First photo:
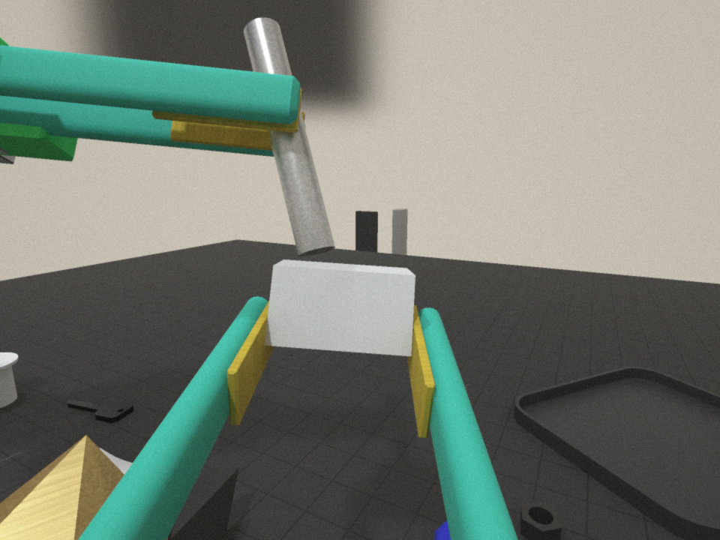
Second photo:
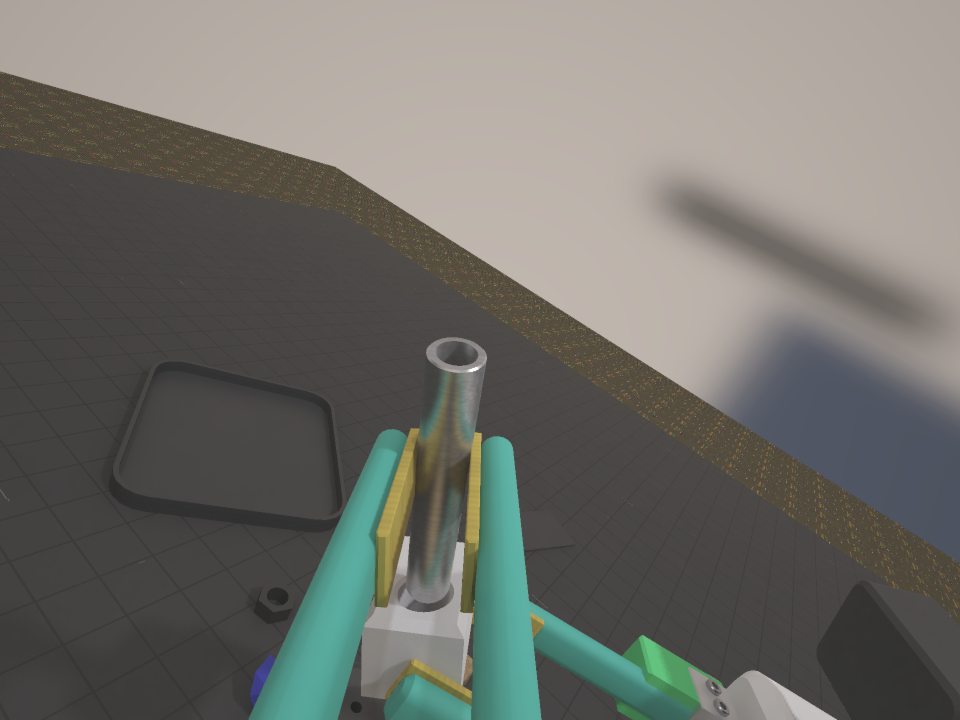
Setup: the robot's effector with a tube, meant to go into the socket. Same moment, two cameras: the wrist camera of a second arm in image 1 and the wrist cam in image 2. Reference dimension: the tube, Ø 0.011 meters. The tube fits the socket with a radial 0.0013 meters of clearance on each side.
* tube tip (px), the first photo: (316,251)
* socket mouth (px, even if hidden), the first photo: (325,268)
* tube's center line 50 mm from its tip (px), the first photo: (277,92)
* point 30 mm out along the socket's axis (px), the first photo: (333,172)
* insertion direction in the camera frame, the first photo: [-0.07, 0.98, -0.17]
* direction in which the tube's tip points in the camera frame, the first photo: [0.25, 0.97, -0.08]
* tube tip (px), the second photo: (427,583)
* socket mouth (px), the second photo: (424,590)
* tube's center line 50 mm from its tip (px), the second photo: (446,436)
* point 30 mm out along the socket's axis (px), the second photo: (429,486)
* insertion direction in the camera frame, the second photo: [-0.07, 0.96, 0.27]
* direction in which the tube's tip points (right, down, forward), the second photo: [-0.13, 0.81, 0.57]
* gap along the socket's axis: 5 mm
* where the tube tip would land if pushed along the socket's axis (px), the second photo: (427,598)
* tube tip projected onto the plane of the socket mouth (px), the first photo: (315,267)

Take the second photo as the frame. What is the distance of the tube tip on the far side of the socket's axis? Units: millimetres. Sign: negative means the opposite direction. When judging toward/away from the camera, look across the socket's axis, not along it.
-3

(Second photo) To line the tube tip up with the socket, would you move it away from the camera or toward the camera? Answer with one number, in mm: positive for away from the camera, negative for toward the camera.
3

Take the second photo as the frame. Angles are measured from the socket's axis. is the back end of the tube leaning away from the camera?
no

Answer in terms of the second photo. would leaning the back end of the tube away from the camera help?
yes

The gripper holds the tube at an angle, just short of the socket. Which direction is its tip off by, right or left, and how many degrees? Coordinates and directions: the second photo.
Left, 2 degrees

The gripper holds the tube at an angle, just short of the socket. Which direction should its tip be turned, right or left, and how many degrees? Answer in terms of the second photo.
Right, 2 degrees

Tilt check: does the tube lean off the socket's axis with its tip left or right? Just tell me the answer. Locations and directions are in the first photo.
right

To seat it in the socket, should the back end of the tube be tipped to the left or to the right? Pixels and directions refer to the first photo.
right
